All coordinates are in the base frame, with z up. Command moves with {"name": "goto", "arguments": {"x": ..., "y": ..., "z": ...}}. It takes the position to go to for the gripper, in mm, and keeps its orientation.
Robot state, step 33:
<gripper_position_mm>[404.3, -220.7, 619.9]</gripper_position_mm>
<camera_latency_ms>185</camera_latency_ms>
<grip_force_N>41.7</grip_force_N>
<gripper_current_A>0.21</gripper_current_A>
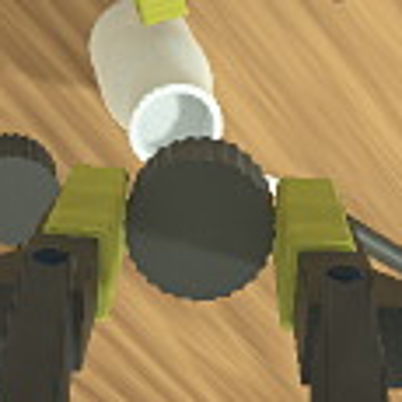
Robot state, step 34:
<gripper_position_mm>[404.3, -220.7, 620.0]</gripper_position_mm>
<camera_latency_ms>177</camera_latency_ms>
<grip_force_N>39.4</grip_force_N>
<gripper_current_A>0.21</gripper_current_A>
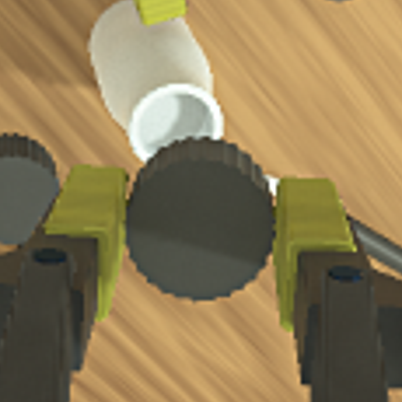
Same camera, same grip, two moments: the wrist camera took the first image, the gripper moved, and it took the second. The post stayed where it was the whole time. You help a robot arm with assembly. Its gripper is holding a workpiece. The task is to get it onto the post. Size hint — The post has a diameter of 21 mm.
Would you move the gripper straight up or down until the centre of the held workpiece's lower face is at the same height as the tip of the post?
{"name": "goto", "arguments": {"x": 404.3, "y": -220.7, "z": 579.1}}
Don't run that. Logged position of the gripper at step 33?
[404.3, -220.7, 619.9]
